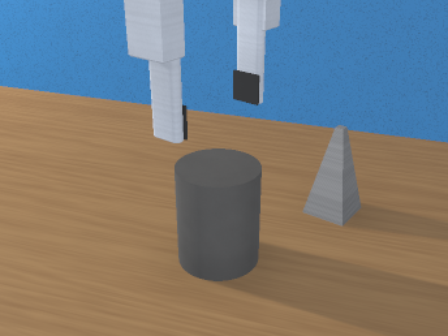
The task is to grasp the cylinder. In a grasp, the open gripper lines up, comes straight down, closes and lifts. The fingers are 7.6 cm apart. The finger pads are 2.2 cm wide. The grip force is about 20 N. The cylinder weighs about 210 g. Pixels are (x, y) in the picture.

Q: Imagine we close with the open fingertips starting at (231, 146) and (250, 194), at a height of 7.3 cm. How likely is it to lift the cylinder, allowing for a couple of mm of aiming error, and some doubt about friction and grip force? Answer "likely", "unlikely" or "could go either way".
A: likely
